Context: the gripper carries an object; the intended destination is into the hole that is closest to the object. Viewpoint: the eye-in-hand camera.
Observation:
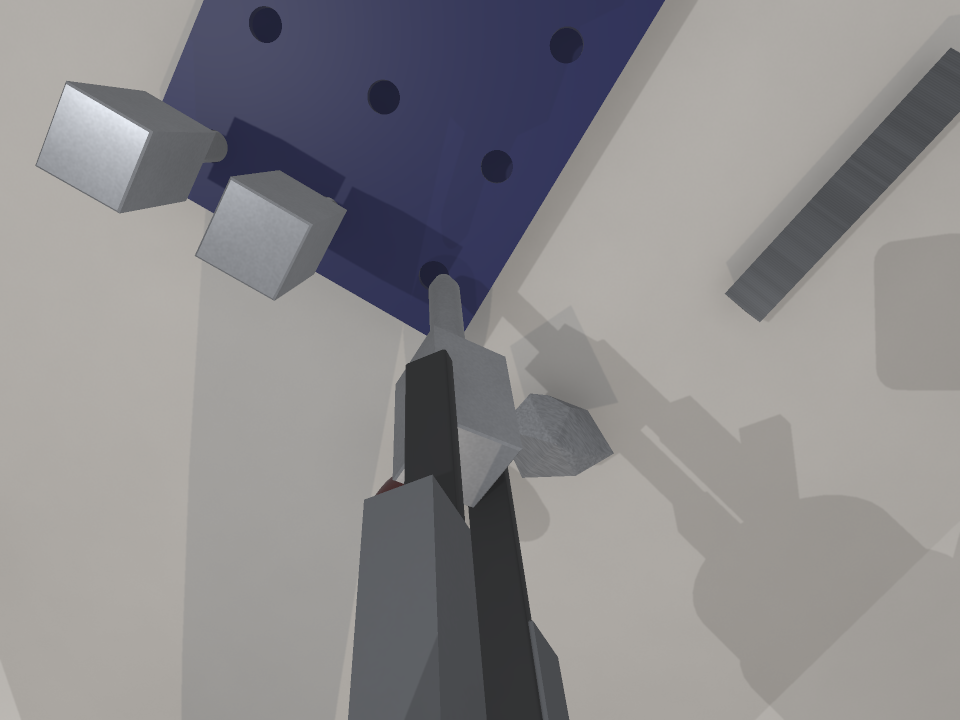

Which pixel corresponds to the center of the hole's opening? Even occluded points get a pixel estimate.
(433, 276)
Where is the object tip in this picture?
(443, 281)
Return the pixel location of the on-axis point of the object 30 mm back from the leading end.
(447, 337)
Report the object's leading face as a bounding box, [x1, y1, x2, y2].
[434, 273, 452, 289]
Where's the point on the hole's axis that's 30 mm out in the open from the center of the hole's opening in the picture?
(421, 296)
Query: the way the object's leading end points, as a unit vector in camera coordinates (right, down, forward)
[-0.08, -0.59, 0.80]
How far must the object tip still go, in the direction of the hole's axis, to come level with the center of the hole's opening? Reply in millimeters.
Hard to tell when looking along the axis: roughly 0 to 13 mm. A side view would settle it.
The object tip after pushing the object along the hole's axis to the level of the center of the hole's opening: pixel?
(446, 275)
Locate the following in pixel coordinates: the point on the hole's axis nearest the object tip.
(430, 282)
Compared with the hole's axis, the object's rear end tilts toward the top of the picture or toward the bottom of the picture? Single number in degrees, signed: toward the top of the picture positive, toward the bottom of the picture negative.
-19
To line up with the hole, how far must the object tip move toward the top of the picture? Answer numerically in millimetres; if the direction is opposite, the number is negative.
-0.3
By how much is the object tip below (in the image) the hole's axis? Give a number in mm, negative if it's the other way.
-0.3
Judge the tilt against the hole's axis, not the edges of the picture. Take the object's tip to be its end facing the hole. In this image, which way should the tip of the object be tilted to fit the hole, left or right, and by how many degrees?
Right, 7 degrees
